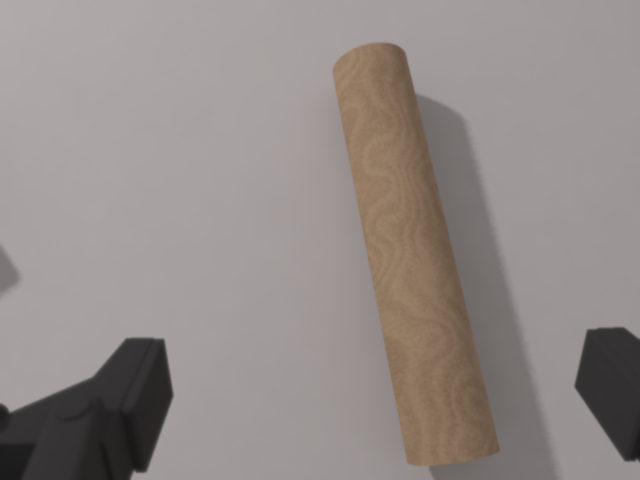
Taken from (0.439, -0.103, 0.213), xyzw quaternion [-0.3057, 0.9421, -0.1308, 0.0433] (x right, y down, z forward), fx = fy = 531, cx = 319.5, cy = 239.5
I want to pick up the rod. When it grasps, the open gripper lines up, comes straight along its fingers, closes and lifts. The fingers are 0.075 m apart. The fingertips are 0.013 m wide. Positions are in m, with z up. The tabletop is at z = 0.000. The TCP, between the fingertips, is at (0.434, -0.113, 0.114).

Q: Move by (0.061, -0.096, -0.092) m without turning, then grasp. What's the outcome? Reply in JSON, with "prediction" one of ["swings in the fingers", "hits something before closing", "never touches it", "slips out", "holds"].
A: {"prediction": "holds"}

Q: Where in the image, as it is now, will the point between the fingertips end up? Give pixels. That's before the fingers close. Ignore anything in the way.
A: (362, 89)

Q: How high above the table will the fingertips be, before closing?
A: 0.021 m

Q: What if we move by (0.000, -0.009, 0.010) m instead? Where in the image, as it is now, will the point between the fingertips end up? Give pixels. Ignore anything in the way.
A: (410, 316)

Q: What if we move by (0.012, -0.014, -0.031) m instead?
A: (352, 293)

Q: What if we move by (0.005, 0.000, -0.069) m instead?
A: (340, 363)
